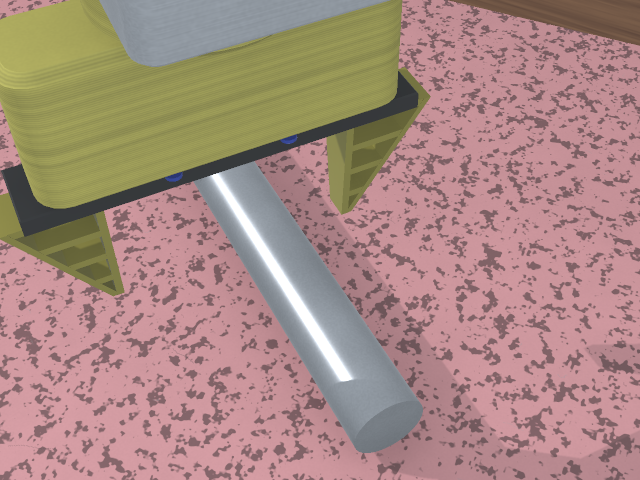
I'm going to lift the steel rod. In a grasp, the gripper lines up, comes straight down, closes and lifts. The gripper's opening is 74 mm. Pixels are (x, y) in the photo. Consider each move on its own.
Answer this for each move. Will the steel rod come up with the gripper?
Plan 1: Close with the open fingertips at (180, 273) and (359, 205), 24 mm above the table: No.
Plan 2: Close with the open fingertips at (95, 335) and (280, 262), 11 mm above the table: No.
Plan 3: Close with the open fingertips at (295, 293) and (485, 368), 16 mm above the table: No.
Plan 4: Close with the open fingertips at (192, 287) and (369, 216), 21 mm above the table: No.
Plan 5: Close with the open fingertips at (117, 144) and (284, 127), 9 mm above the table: No.
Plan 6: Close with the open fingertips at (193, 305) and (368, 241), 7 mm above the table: Yes.
